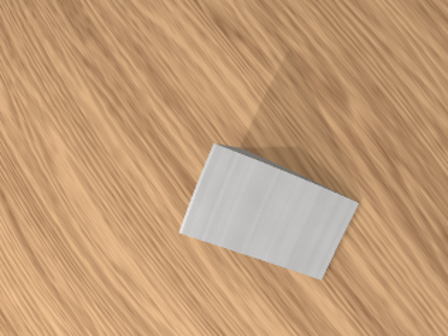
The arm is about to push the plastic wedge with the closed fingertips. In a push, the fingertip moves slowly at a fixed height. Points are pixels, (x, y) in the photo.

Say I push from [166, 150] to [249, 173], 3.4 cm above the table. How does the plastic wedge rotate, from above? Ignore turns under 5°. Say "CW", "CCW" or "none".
CW

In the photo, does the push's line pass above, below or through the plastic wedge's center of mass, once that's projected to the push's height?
Above it

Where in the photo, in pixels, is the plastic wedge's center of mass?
[256, 206]

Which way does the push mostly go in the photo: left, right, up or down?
right
